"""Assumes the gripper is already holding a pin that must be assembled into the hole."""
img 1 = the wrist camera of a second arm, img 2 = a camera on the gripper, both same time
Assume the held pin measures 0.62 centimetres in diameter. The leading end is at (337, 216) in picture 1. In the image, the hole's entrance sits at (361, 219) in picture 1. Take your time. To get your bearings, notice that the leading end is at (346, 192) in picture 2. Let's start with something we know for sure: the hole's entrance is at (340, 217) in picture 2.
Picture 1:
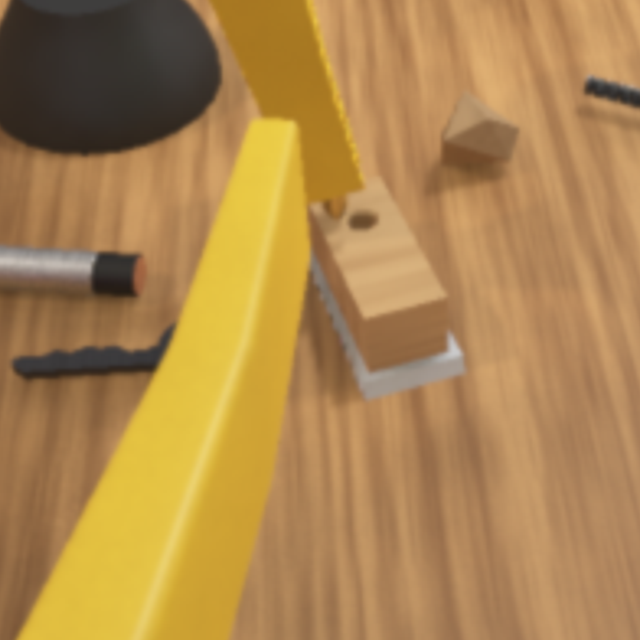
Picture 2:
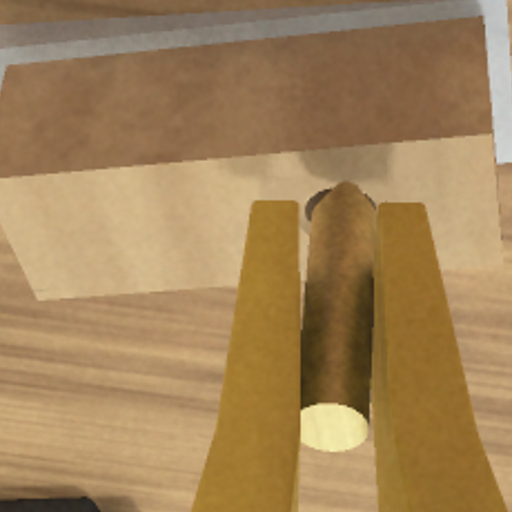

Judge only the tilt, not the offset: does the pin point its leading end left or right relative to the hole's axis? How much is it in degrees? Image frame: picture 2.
2 deg right

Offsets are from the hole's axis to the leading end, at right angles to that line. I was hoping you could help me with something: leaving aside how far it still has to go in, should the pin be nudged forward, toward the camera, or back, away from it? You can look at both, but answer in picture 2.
back

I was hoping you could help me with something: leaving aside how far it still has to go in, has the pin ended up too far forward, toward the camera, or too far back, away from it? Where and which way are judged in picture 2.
forward

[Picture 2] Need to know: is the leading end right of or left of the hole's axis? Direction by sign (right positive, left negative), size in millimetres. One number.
0.5

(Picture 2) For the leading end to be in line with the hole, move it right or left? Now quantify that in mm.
0.5 mm left

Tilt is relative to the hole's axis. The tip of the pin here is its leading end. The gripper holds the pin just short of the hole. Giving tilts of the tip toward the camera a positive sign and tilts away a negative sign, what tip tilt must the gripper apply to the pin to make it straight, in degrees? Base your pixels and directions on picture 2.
+5°

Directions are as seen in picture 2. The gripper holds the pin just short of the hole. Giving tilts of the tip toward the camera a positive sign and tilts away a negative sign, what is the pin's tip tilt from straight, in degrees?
-5°
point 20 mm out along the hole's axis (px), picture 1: (355, 149)
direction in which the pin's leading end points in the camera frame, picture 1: [0.10, 0.77, 0.63]
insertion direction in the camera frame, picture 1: [0.01, 0.81, 0.59]
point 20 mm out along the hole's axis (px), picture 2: (337, 385)
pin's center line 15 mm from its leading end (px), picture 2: (338, 307)
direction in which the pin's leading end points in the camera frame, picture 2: [0.08, -0.71, 0.70]
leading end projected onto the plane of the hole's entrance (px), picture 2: (346, 179)
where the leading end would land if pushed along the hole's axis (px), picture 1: (338, 221)

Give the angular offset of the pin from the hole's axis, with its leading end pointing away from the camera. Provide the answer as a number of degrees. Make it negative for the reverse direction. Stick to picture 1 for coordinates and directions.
2
